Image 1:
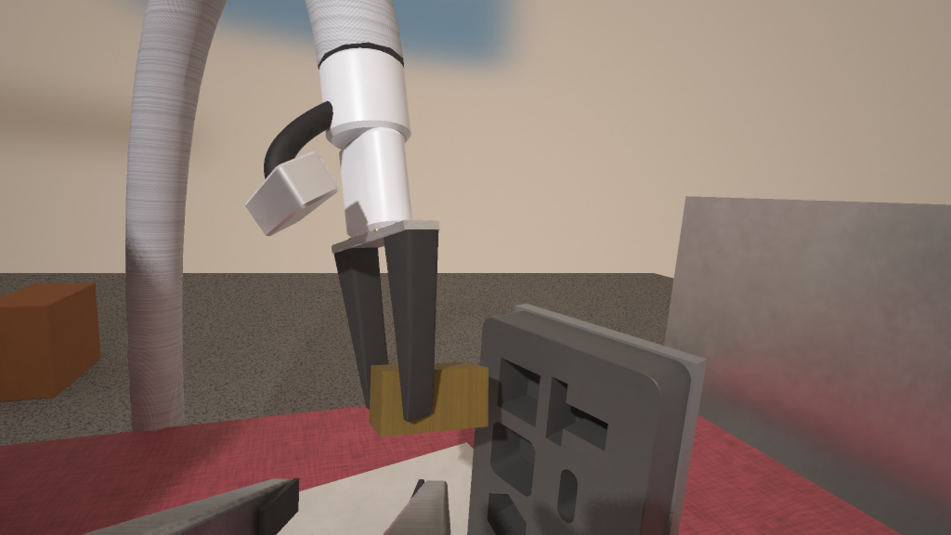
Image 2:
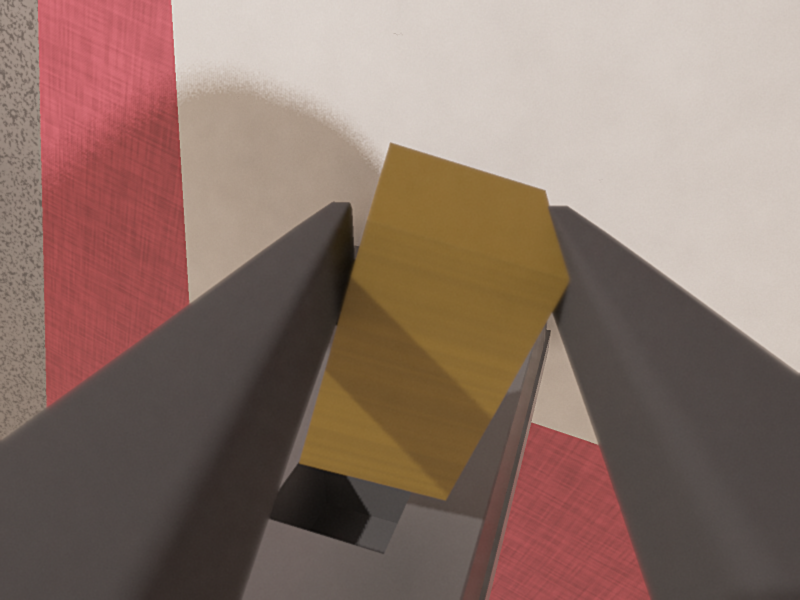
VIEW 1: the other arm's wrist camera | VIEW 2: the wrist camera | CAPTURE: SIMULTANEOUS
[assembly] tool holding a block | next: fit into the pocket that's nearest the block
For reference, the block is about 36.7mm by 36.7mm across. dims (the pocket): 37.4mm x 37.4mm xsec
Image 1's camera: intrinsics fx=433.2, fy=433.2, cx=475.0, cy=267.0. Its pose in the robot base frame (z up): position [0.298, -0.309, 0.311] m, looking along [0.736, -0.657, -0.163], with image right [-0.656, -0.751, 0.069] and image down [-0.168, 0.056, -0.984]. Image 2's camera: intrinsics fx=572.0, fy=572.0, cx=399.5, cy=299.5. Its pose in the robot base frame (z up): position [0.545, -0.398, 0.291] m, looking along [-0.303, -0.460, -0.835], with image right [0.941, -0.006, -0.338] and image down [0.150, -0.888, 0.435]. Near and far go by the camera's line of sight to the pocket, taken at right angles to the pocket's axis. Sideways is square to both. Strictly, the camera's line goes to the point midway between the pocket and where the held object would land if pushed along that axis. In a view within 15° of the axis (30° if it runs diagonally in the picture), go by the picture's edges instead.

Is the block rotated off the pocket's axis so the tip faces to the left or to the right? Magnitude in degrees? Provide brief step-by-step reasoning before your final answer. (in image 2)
Tip at (381, 424)
50 mm back along its center line: (440, 276)
If it were straight, that would be at (377, 250)
The difference has a component of 58.9 px to the right
At about 4.5 px/mm, that's 58.9 / 4.5 = 13.1 mm
Its rear end leans asin(13.1 / 50) = 15° that way, so its tip points to the left
So: 15° left
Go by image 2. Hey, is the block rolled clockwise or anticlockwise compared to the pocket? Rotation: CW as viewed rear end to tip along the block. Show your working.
Across its tip, its midline runs from (315, 406) to (447, 441)
Matched to the pocket, that would run from (321, 394) to (444, 455)
So it's rolled about 16° anticlockwise
So: Anticlockwise
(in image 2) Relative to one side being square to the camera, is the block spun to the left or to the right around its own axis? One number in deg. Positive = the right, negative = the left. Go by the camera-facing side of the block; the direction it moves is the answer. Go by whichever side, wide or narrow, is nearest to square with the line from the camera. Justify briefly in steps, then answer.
Across its tip, its midline runs from (315, 406) to (447, 441)
Square to the camera, that would run from (318, 398) to (446, 450)
So it's rolled about 10° to the right
So: 10
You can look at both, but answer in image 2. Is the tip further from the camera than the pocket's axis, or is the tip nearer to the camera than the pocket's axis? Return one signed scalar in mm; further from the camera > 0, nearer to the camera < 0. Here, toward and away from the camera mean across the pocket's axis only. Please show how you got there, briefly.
Image 2: tip at (381, 424), pocket at (348, 485)
Image 1: tip at (476, 392), pocket at (517, 391)
Let g be the gap along the axis, d the offset away from image 2's camera, and s the offset to the right in image 2
s ≈ 10.3 mm
In image 2 it looks 14.6 mm out along the axis: 0.71 g + 0.71 d - 0.03 s = 14.6
In image 1 it looks -8.3 mm across the axis (down is positive): 0.98 d - 0.18 s = -8.3
Solving: g = 27.6 mm, d = -6.6 mm
So: -6.6
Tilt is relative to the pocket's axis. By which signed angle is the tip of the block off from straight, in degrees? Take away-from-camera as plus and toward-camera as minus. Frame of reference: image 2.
+11°
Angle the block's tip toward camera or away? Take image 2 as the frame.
toward
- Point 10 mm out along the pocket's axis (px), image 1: (507, 394)
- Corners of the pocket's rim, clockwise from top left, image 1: (501, 357), (540, 375), (535, 427), (497, 405)
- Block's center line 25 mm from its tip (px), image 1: (441, 394)
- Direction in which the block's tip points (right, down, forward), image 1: [0.91, 0.06, 0.40]
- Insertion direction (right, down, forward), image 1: [0.75, -0.06, 0.66]
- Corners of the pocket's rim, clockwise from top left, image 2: (320, 432), (426, 458), (383, 554), (259, 516)
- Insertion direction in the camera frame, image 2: [0.01, 0.89, 0.46]
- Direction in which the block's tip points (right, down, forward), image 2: [-0.27, 0.77, 0.58]
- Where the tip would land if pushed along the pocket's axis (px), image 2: (383, 500)
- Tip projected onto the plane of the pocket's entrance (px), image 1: (505, 382)
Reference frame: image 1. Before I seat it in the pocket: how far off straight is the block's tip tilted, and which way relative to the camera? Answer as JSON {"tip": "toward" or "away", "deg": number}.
{"tip": "toward", "deg": 14}
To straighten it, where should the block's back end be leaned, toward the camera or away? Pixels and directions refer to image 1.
It should be leaned toward the camera.
